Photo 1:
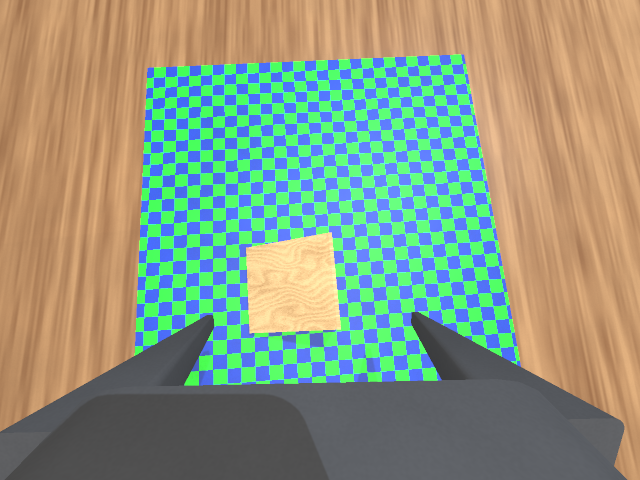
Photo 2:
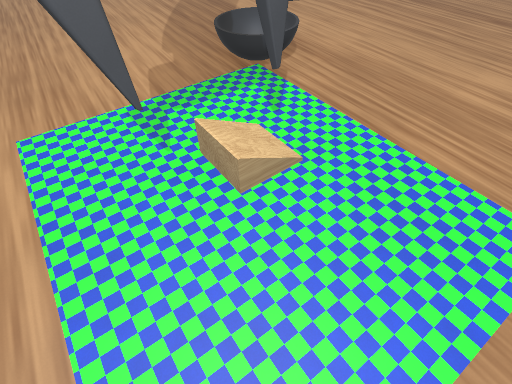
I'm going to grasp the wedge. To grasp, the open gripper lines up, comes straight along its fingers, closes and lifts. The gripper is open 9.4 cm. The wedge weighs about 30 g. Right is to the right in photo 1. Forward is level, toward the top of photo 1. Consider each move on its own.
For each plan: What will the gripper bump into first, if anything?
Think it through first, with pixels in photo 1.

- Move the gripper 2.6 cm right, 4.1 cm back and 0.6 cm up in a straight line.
Path of the gripper's tip: (313, 319) to (372, 417)
Height above the table: 5.1 cm to 5.7 cm
Nothing is in the way.
Answer: Nothing

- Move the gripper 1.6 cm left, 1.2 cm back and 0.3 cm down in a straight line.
Path of the gripper's tip: (313, 319) to (280, 344)
Height above the table: 5.1 cm to 4.8 cm
Nothing is in the way.
Answer: Nothing

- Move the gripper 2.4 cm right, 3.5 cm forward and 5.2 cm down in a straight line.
Path of the gripper's tip: (313, 319) to (348, 260)
Height above the table: 5.1 cm to -0.1 cm
After 5.2 cm, a finger hits the wedge at (267, 275).
Answer: The wedge

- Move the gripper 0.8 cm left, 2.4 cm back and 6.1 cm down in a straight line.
Path of the gripper's tip: (313, 319) to (301, 350)
Height above the table: 5.1 cm to -1.0 cm
After 5.4 cm, a finger hits the table at (379, 349).
Answer: The table

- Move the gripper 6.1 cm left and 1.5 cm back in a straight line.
Path of the gripper's tip: (313, 319) to (181, 352)
Height above the table: 5.1 cm to 5.1 cm
Nothing is in the way.
Answer: Nothing
